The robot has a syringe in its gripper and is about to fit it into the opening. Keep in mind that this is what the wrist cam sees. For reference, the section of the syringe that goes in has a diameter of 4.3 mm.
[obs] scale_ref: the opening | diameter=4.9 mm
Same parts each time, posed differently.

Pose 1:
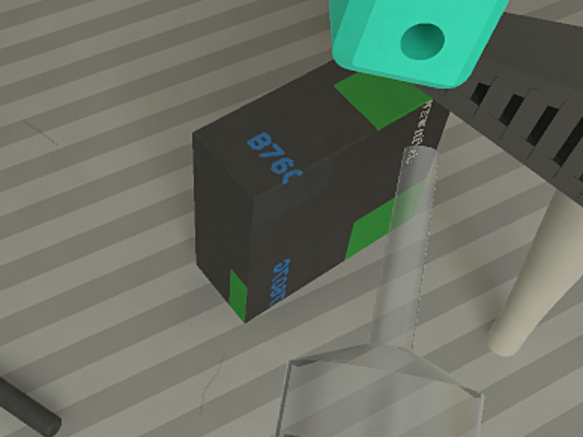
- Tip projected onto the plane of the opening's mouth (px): x=405, y=44
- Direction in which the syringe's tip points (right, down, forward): [0.18, -0.97, 0.18]

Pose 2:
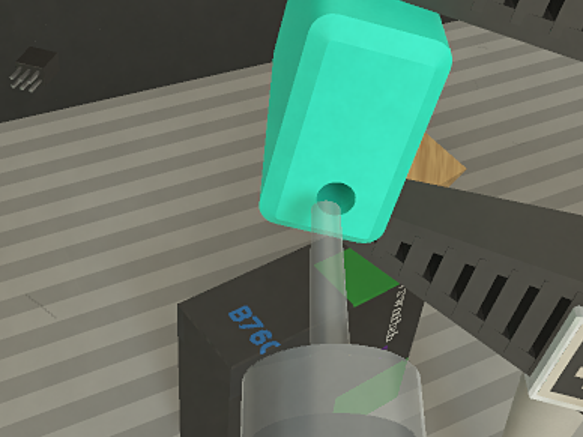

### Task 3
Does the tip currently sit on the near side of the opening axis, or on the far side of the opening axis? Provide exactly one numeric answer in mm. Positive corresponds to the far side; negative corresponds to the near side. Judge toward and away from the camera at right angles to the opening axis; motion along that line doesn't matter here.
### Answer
-2.3
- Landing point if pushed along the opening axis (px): x=325, y=183
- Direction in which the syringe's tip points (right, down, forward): [0.00, -0.85, 0.53]

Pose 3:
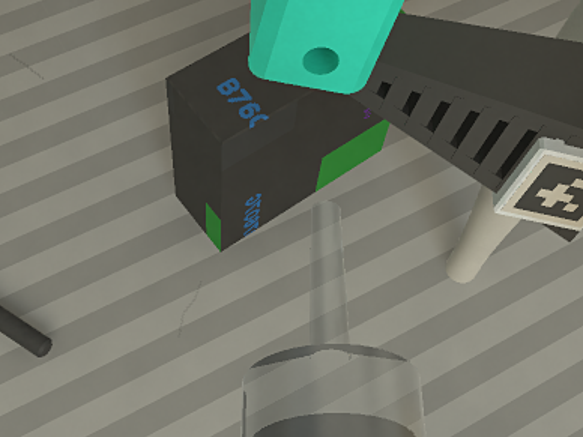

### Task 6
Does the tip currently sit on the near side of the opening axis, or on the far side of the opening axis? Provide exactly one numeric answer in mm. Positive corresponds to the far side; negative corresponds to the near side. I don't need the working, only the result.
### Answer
0.0
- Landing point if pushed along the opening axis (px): x=320, y=61
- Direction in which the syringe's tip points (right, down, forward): [0.00, -0.85, 0.53]

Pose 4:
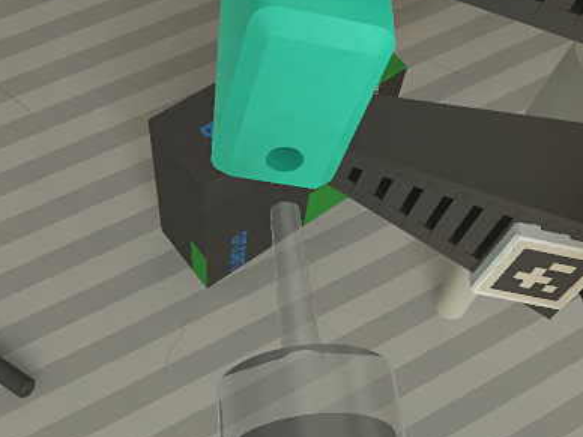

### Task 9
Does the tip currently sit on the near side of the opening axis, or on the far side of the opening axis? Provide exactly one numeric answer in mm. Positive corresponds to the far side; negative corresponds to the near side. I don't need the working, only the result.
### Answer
-4.1
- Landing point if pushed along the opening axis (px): x=284, y=137
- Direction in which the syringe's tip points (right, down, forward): [-0.09, -0.84, 0.53]

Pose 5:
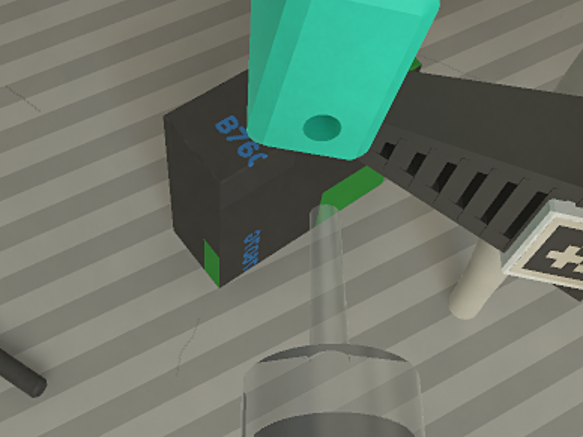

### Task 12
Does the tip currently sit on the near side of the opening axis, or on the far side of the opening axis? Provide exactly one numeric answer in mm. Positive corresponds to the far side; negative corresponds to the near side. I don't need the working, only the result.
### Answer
0.2
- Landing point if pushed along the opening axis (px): x=322, y=129
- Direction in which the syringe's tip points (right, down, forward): [0.00, -0.84, 0.55]

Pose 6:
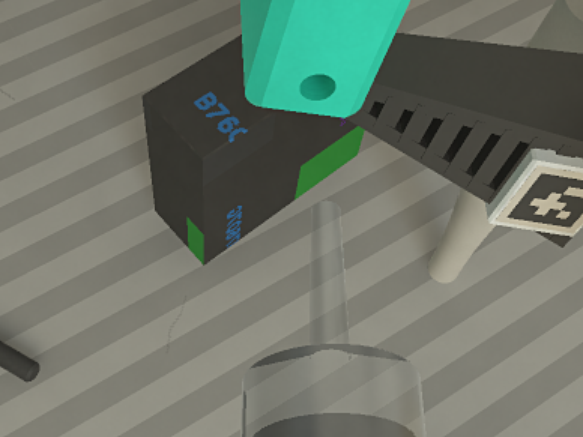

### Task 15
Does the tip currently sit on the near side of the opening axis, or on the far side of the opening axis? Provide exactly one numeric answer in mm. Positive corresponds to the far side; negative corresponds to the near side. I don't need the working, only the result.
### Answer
-2.3
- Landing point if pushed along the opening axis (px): x=310, y=76
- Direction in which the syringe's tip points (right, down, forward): [0.00, -0.85, 0.53]

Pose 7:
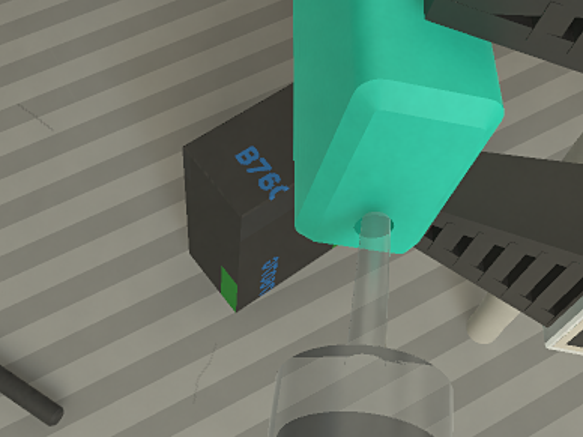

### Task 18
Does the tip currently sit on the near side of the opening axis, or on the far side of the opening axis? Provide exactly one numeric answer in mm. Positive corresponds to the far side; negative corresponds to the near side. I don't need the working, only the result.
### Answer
-3.1
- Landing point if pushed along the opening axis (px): x=375, y=211
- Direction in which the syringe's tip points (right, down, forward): [0.12, -0.82, 0.56]

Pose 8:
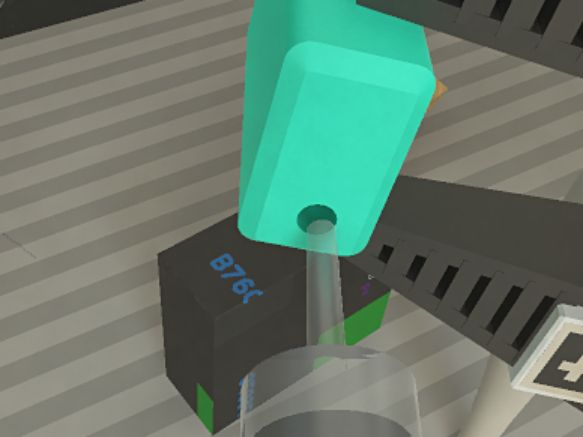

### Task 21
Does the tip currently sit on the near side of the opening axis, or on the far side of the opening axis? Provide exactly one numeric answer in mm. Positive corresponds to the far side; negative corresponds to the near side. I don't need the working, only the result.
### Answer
1.2
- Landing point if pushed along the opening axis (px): x=321, y=227
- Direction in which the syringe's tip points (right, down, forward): [0.00, -0.80, 0.61]
